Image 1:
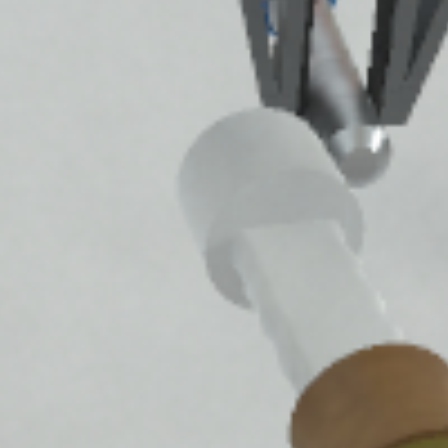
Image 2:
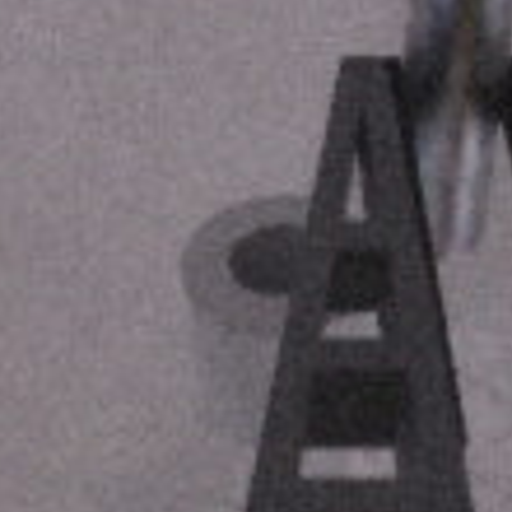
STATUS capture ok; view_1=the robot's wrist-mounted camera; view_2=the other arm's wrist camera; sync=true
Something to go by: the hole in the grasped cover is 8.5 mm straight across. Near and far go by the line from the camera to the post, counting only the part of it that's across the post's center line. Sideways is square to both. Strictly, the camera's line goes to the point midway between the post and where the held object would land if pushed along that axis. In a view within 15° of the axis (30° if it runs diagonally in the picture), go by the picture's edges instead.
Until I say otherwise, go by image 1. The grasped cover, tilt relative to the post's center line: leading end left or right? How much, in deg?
6° left
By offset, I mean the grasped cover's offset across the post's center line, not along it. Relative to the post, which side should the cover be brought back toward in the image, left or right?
Right
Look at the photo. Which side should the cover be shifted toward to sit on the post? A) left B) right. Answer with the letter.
B
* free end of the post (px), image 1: [359, 164]
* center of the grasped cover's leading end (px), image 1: [251, 178]
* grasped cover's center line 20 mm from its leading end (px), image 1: [301, 275]
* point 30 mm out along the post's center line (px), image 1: [419, 316]
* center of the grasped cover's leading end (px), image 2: [279, 258]
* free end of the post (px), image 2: [431, 243]
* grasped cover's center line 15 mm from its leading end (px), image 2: [292, 386]
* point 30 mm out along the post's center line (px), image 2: [399, 487]
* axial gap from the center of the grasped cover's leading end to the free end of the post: 0.17 cm
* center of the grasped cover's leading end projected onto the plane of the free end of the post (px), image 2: [280, 243]
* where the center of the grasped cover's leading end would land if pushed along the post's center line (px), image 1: [249, 171]
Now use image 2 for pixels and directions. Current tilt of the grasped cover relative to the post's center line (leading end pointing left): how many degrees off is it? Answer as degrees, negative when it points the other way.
7
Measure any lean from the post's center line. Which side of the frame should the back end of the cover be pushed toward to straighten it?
Left
